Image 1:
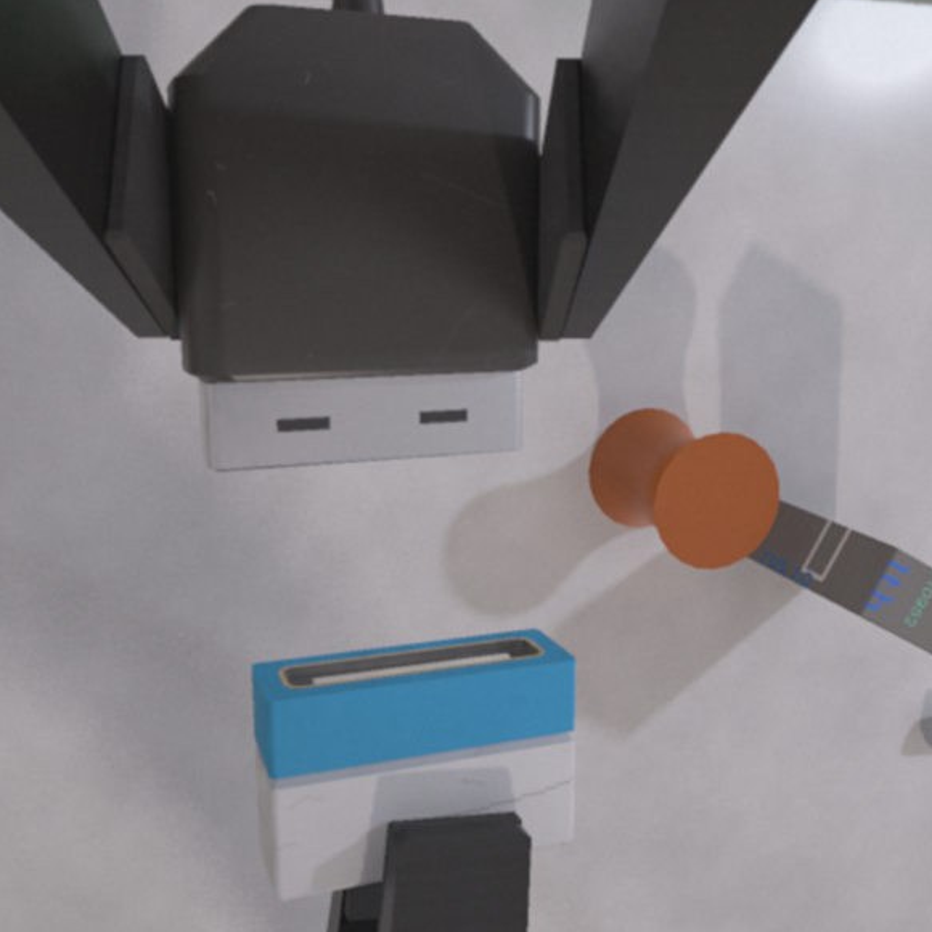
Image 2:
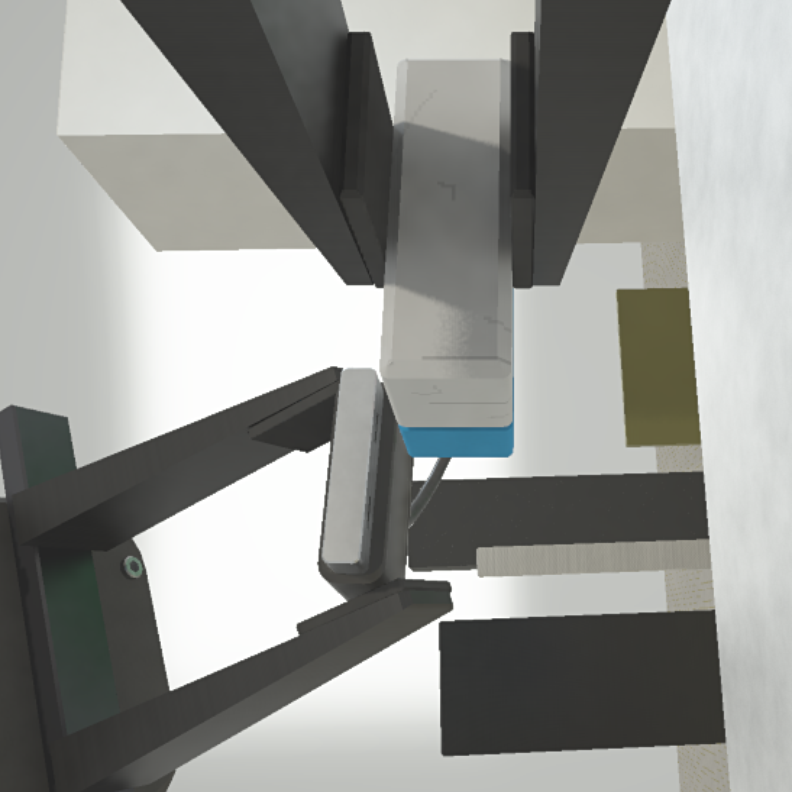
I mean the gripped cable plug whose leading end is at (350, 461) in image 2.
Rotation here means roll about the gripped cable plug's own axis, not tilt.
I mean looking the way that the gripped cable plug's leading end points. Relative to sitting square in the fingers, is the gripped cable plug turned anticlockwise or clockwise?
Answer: anticlockwise
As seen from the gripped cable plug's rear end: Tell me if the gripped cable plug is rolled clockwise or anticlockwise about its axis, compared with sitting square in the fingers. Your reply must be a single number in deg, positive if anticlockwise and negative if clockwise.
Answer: 20
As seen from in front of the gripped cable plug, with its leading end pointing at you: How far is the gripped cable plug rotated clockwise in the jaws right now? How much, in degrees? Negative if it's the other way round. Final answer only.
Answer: 20
